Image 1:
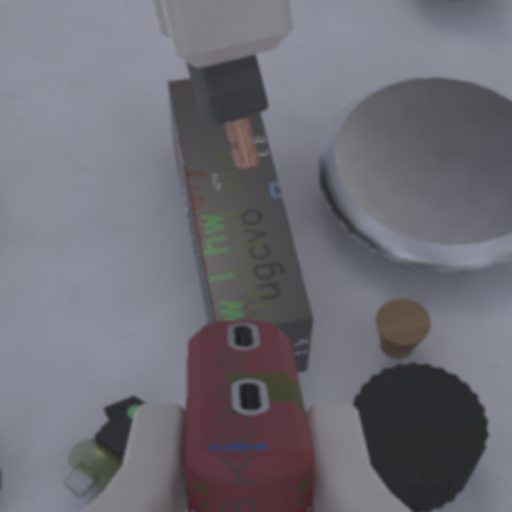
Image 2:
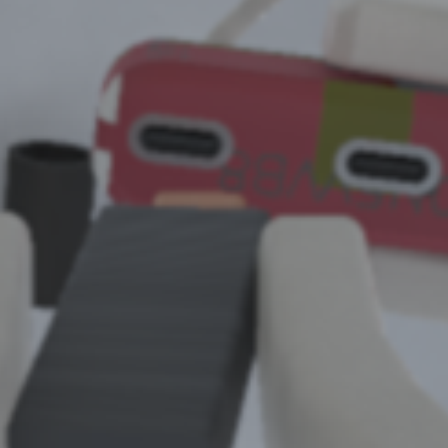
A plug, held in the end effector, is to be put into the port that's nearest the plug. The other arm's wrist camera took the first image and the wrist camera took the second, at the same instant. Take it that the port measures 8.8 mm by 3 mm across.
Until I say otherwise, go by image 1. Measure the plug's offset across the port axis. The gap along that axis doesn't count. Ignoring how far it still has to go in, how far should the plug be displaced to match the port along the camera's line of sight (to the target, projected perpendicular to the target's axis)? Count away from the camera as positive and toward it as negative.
+1.5 mm
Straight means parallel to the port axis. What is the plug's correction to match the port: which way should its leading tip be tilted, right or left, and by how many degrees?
Left, 15 degrees
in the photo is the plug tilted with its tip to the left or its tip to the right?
right
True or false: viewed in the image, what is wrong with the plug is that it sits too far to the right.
True
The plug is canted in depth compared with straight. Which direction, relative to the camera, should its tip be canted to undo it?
Away from the camera
